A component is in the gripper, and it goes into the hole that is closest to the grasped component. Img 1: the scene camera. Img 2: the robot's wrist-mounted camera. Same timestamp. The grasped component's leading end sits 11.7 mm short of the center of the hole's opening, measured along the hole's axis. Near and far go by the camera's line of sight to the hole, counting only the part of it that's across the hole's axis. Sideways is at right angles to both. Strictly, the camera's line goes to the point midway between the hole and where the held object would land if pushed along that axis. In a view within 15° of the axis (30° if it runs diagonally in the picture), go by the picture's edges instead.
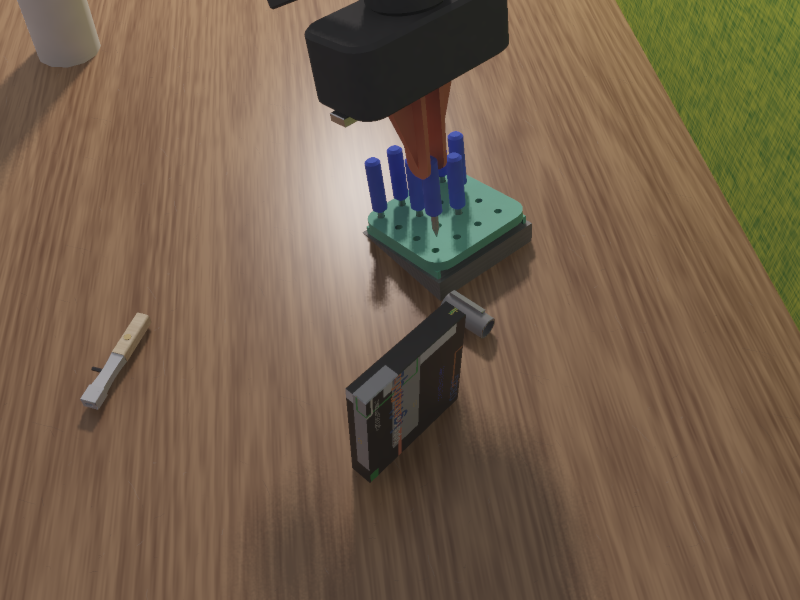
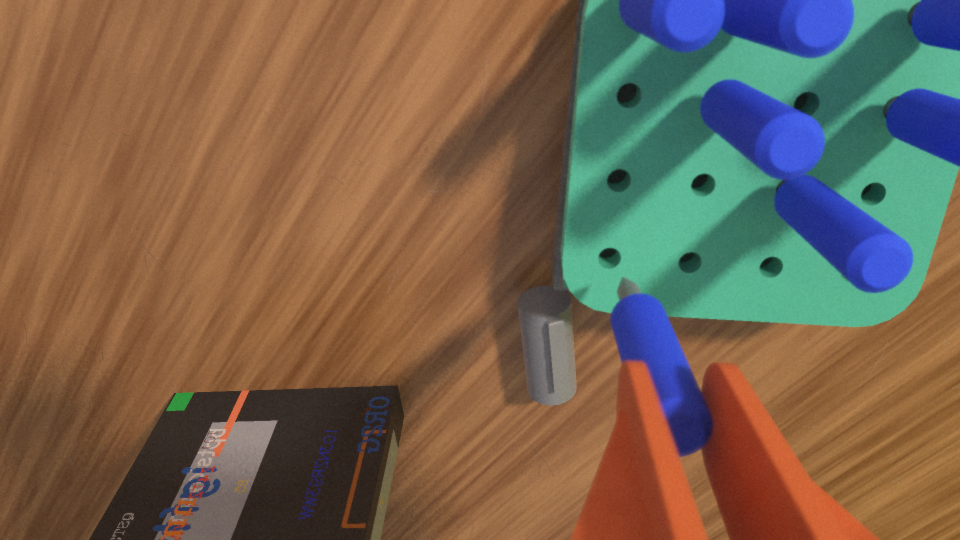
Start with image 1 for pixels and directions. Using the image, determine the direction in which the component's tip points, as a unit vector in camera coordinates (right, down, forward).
[0.12, 0.75, 0.66]
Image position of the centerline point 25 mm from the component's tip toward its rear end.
(433,208)
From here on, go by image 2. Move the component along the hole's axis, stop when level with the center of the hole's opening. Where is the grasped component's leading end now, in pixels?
(617,260)
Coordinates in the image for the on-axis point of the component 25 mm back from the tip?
(639,323)
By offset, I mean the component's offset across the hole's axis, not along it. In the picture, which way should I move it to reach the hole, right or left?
left
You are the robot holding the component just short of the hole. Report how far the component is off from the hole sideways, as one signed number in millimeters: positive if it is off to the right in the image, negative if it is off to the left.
+2 mm
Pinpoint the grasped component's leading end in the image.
(623,278)
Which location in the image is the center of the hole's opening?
(609,258)
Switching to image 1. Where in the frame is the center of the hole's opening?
(435,250)
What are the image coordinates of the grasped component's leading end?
(436,236)
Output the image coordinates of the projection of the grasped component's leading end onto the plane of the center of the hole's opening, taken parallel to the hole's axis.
(438,249)
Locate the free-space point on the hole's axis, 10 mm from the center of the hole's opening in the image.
(434,239)
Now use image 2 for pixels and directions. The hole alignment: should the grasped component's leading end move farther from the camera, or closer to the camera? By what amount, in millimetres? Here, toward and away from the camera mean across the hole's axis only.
1 mm closer
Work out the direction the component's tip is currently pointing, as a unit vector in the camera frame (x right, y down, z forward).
[0.04, -0.39, 0.92]
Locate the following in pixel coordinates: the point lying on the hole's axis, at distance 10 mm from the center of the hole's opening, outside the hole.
(614,273)
